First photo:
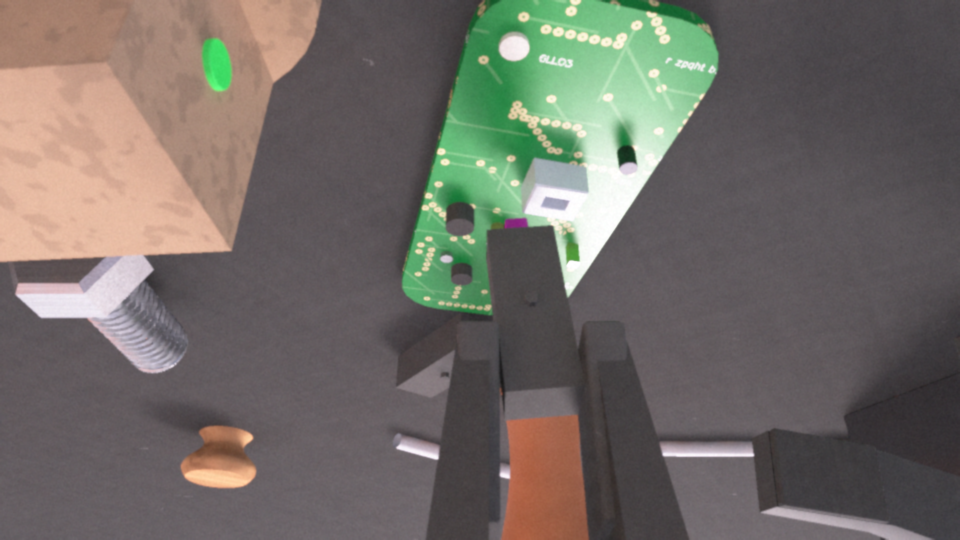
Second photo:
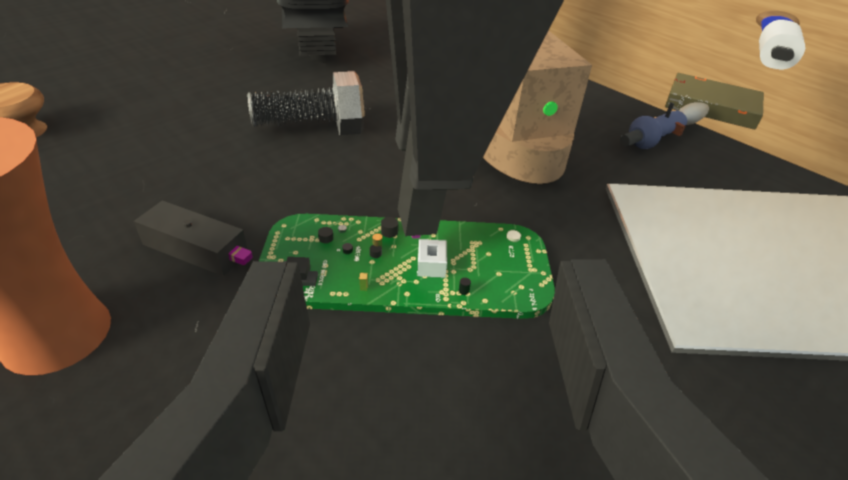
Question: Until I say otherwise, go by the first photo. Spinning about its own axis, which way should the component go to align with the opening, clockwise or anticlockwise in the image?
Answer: It should go clockwise.

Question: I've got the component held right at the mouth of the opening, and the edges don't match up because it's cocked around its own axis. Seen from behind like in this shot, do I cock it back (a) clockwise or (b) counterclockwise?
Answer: a

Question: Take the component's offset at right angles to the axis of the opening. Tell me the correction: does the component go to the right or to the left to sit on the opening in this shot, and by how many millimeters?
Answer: To the right, 8.3 millimeters

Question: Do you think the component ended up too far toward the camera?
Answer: No

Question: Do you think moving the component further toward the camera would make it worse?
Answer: No

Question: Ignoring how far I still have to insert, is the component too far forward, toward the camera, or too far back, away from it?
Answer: It's too far back.

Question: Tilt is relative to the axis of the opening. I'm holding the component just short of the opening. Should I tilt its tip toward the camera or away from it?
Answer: Toward the camera.

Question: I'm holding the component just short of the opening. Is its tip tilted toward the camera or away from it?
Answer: Away from the camera.

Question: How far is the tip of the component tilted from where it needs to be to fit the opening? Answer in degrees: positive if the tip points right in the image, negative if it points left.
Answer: -5°
